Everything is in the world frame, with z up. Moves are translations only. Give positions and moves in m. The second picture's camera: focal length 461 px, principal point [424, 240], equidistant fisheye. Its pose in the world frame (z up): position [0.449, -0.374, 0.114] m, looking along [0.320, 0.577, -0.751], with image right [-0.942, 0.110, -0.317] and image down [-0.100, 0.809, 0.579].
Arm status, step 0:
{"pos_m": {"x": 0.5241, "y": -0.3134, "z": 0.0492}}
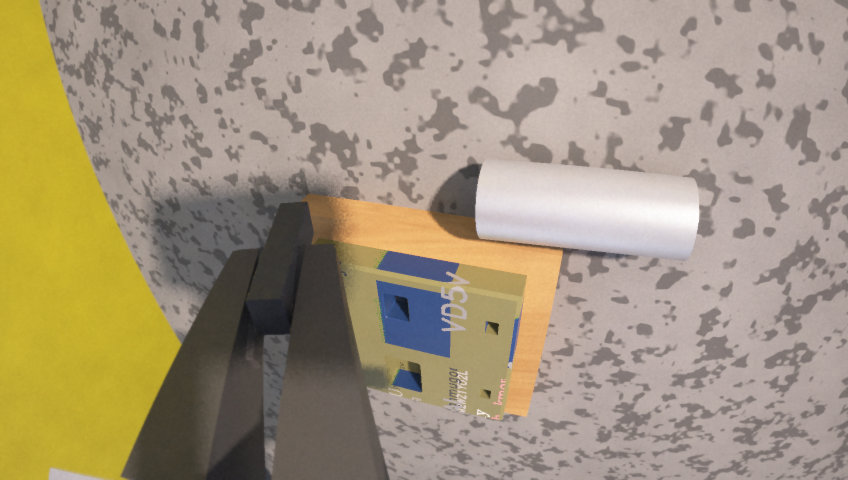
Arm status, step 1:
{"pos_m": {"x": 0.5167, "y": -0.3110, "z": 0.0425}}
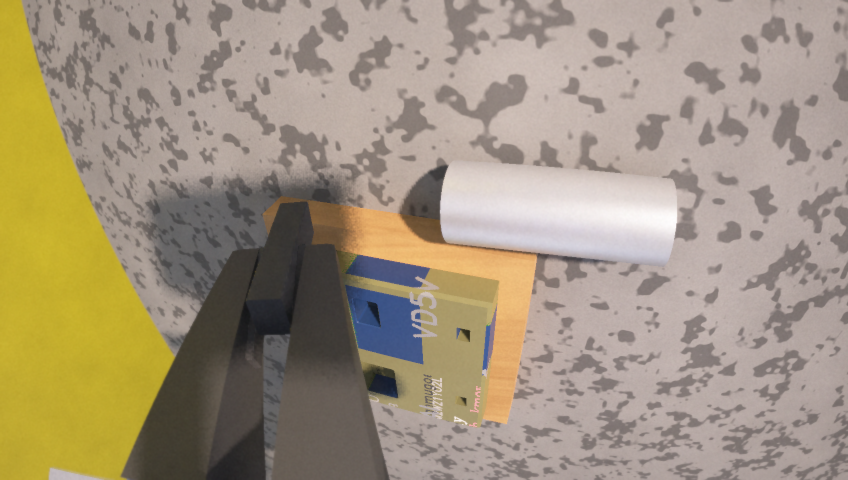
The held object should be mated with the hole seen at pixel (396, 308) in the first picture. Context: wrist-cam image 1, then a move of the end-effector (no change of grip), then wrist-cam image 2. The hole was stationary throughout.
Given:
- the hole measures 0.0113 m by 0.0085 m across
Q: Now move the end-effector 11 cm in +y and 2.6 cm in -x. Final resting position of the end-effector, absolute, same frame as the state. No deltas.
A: {"x": 0.4907, "y": -0.2010, "z": 0.0425}
